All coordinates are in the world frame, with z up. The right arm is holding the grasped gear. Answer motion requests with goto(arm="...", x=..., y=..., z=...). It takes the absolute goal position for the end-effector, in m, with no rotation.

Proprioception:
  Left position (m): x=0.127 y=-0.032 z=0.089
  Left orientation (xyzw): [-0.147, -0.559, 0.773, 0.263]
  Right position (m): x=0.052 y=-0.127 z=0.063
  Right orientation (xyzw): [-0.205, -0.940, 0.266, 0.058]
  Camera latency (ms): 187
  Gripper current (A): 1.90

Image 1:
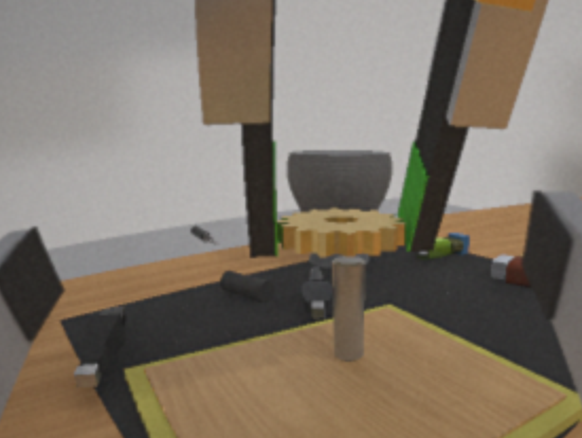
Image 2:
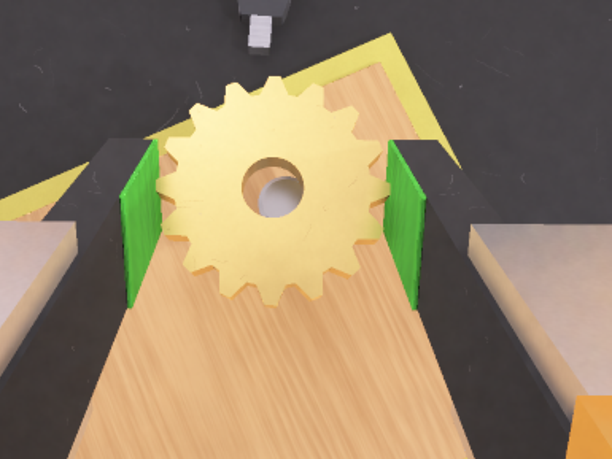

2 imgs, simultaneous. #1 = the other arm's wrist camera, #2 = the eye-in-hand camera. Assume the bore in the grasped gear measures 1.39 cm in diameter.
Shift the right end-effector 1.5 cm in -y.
goto(arm="right", x=0.052, y=-0.142, z=0.063)
